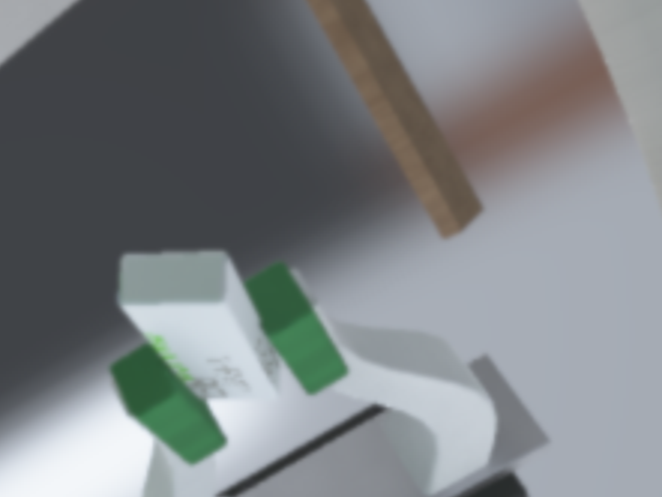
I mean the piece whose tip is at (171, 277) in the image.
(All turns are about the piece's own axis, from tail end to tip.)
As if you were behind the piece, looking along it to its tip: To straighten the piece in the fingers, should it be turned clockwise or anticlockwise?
Clockwise
